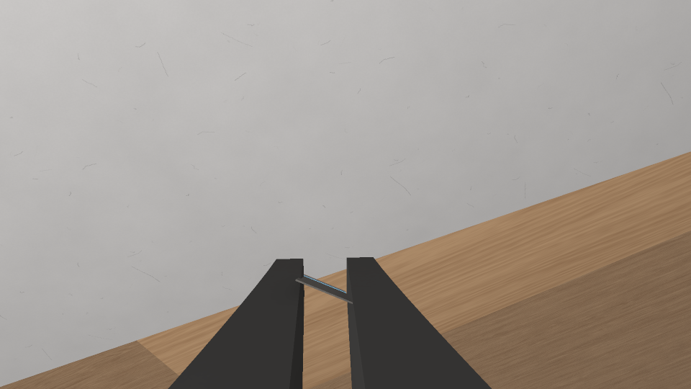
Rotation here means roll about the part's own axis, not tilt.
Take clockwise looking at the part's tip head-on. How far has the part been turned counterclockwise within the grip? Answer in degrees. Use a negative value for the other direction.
+23
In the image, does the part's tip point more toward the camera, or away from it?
away
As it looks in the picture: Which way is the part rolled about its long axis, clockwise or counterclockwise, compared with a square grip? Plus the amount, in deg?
clockwise, 23 degrees
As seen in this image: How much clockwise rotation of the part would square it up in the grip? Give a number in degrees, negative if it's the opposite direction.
-23
